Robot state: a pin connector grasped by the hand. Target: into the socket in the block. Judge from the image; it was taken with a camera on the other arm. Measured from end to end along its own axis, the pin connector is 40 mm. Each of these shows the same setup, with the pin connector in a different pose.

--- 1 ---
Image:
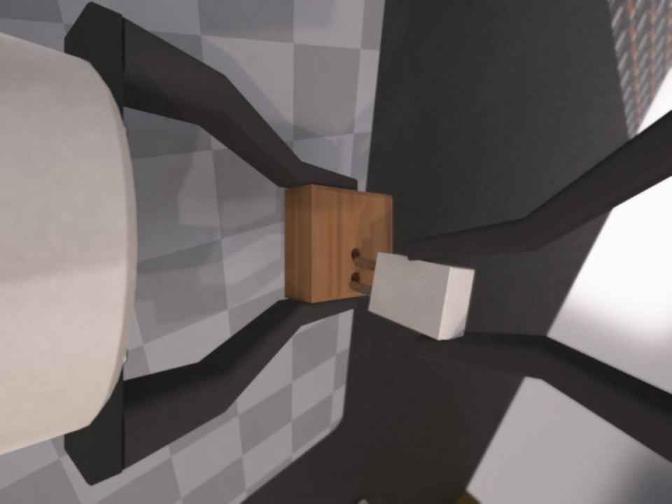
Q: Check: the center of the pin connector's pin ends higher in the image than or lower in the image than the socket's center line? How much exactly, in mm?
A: Lower, 2 mm
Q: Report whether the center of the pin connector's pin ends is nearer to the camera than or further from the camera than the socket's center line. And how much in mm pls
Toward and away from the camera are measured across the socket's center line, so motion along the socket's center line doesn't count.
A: Nearer, 2 mm
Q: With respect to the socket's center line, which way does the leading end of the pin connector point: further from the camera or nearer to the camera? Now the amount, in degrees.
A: Further, 8°
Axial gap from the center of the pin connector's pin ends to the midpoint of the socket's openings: 2 mm

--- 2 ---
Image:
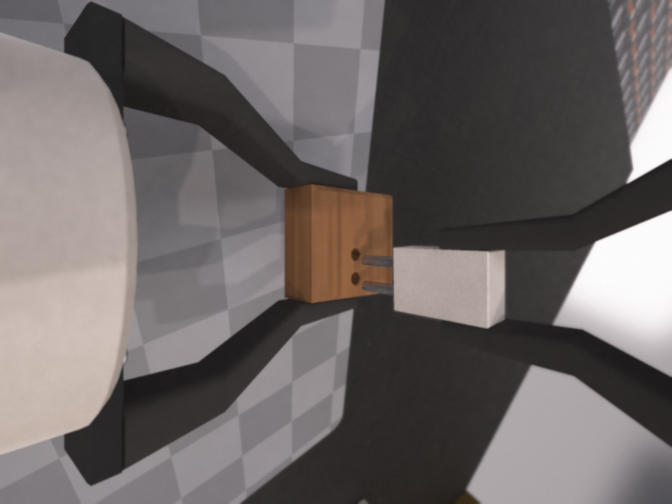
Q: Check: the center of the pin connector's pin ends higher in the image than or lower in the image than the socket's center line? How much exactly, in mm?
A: Lower, 2 mm
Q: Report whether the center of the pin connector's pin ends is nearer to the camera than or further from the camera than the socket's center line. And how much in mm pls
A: Nearer, 5 mm
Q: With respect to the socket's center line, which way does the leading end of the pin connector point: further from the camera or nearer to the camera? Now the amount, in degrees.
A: Nearer, 1°
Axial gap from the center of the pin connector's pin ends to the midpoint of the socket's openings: 8 mm

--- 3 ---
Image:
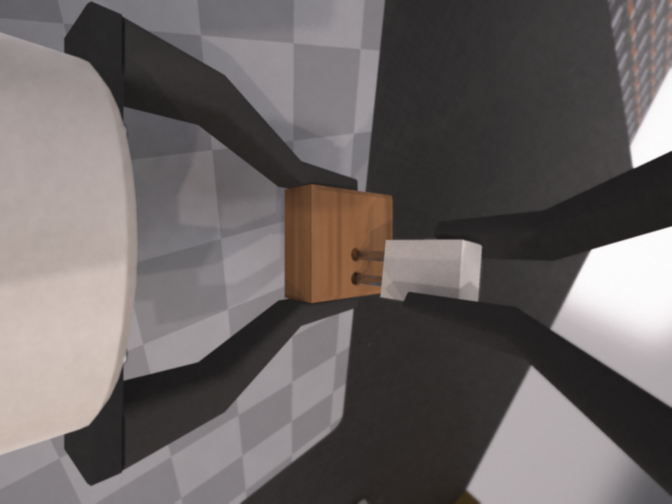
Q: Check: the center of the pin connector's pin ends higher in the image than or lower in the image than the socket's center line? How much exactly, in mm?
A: 0 mm
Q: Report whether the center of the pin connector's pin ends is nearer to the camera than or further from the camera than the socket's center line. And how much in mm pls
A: Further, 2 mm
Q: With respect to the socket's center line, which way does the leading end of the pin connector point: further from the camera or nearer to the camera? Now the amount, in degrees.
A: Further, 4°
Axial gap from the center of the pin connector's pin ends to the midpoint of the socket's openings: 0 mm

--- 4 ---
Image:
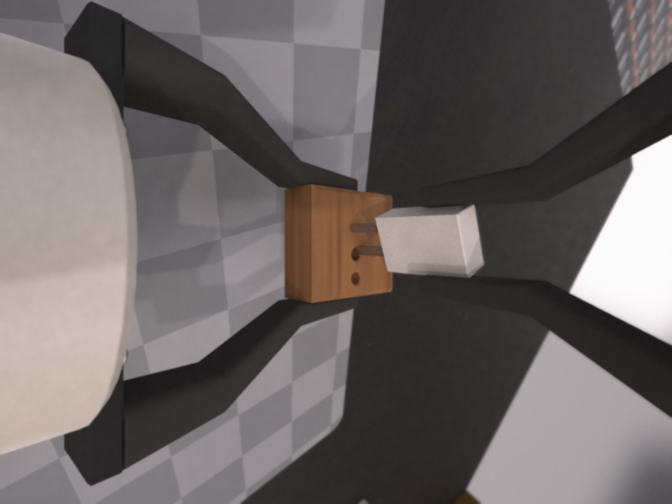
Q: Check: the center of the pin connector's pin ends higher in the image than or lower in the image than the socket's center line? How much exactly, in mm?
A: Higher, 9 mm
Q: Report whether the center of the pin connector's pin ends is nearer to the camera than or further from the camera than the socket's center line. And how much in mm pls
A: Nearer, 1 mm
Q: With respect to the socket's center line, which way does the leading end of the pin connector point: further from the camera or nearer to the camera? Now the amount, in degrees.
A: 0°
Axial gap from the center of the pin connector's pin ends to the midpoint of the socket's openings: 0 mm

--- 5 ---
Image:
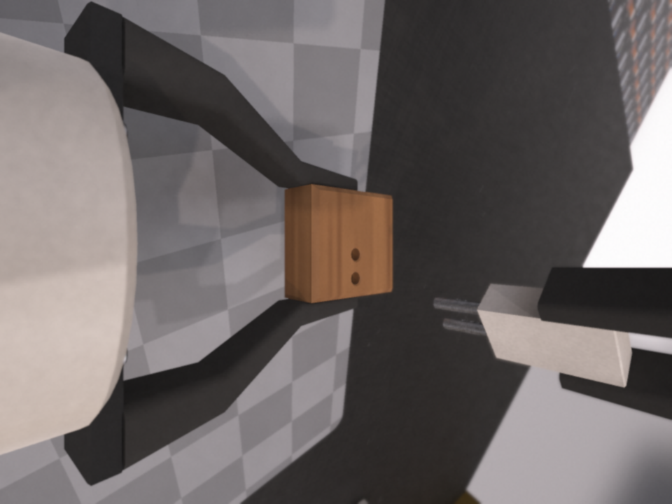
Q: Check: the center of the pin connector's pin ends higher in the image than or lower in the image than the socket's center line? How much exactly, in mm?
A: Lower, 11 mm
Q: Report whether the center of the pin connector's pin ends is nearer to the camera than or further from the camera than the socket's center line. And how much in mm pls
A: Further, 5 mm
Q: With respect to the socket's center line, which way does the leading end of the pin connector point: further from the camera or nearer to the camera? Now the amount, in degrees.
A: 0°
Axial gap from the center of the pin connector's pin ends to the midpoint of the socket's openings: 30 mm

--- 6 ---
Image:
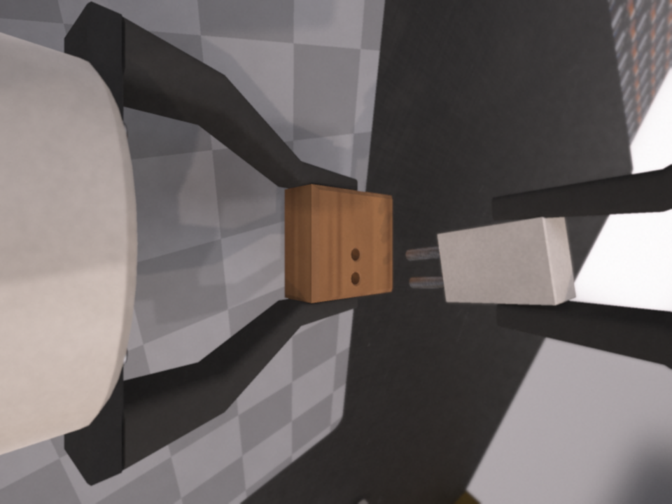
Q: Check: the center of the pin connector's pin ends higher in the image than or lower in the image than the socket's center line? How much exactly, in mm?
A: 0 mm
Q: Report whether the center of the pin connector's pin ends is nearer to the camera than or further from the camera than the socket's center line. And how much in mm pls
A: 0 mm
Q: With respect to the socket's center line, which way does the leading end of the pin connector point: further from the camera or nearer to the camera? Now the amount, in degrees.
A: Further, 9°
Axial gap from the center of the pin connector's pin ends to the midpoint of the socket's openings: 22 mm
